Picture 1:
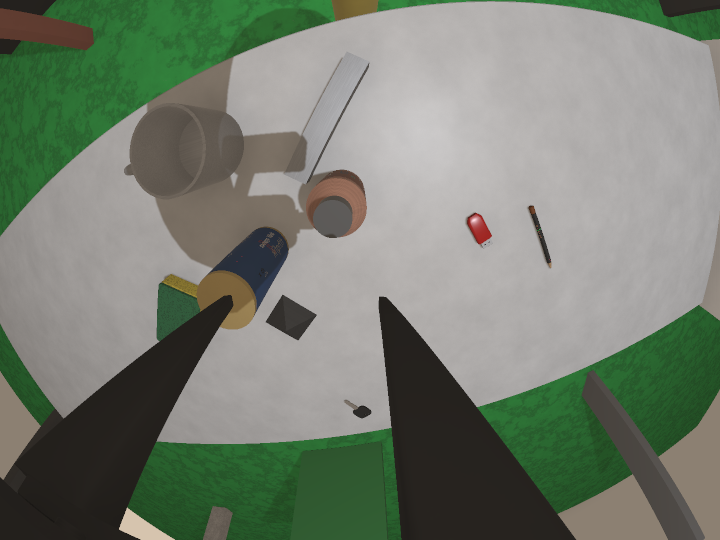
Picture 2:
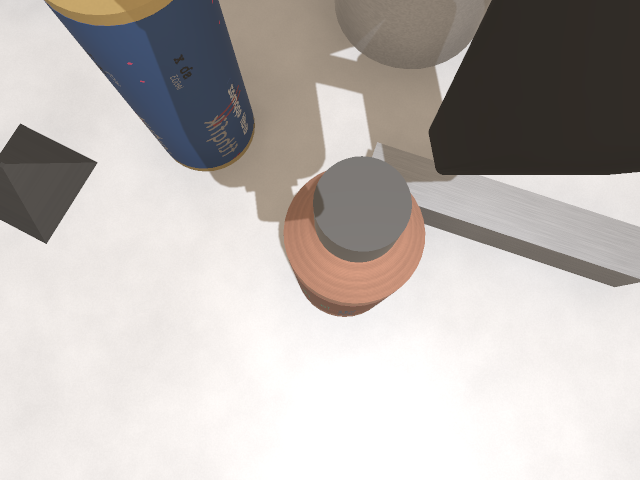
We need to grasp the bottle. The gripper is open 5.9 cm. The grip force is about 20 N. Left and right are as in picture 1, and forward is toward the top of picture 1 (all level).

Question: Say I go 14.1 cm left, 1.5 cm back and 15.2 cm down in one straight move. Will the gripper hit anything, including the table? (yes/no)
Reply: no
